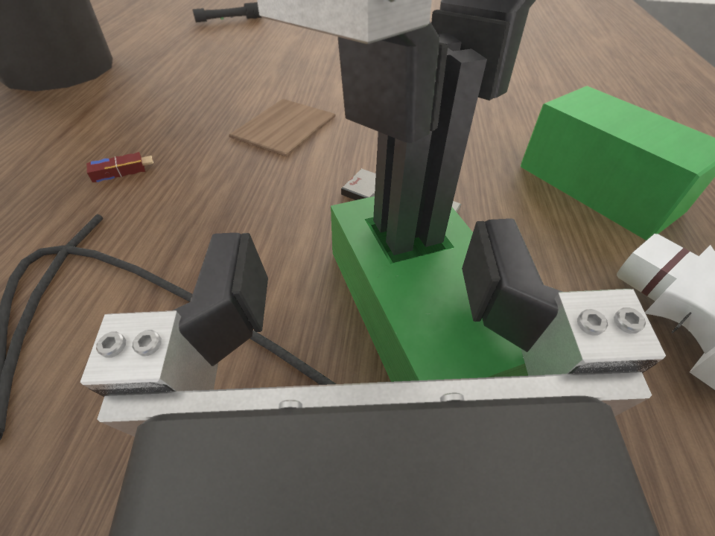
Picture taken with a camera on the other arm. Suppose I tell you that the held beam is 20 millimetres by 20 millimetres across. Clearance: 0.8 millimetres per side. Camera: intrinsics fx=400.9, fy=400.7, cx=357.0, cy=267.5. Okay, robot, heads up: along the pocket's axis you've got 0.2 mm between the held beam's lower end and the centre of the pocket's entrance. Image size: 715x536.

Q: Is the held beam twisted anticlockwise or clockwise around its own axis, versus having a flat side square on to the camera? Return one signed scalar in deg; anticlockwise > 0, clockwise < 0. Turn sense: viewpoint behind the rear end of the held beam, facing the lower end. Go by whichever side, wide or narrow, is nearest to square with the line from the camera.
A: +31
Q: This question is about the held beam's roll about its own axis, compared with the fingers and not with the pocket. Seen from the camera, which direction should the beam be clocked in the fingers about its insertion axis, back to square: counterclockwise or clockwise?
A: counterclockwise
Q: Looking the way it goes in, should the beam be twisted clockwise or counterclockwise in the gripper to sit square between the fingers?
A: It should be twisted counterclockwise in the gripper.
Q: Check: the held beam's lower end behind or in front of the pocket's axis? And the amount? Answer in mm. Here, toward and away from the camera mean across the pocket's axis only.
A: 0.6 mm behind
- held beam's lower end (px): (407, 231)
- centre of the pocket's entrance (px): (408, 232)
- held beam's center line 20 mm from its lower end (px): (413, 188)
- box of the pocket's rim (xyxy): [371, 209, 447, 259]
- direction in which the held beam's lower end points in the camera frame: [-0.01, 0.67, 0.74]
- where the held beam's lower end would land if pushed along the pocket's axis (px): (407, 231)
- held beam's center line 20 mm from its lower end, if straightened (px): (413, 188)
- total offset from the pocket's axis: 0.7 mm
